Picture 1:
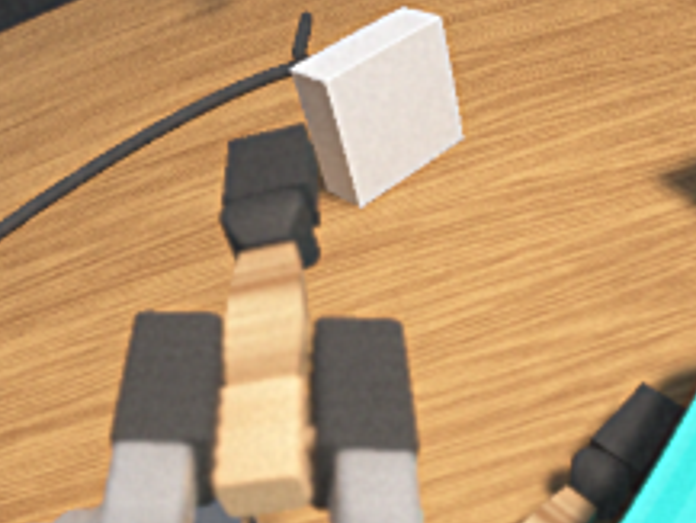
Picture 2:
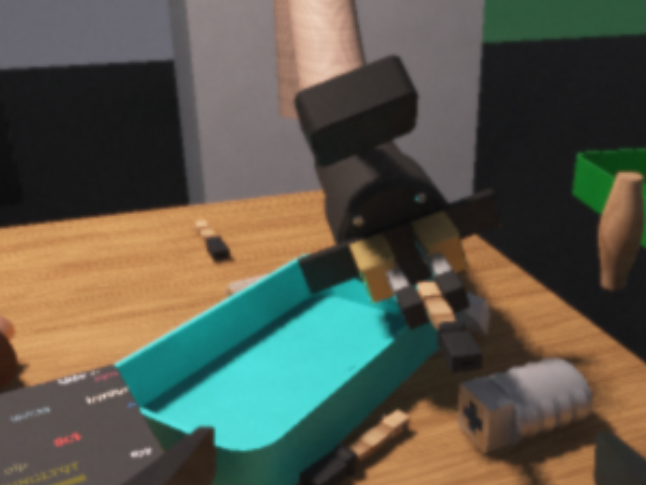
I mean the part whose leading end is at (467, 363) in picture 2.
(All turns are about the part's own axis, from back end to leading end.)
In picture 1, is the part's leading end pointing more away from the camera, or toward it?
away

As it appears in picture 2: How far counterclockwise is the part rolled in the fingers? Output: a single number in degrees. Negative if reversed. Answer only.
-17

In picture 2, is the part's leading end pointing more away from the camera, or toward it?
toward
